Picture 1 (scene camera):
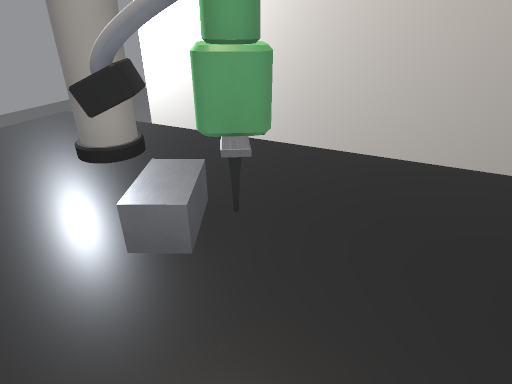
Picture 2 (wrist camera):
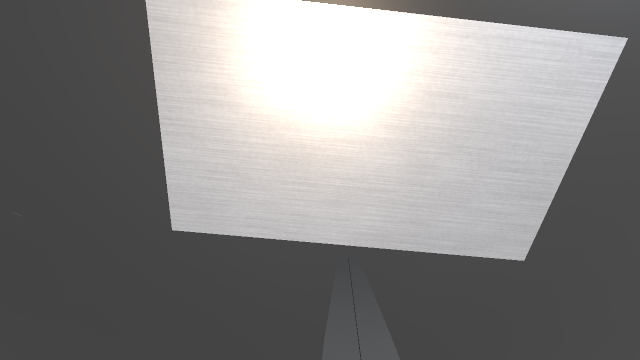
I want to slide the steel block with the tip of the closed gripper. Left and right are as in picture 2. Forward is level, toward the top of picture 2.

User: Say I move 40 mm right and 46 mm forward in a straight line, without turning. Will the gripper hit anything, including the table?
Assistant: Yes.
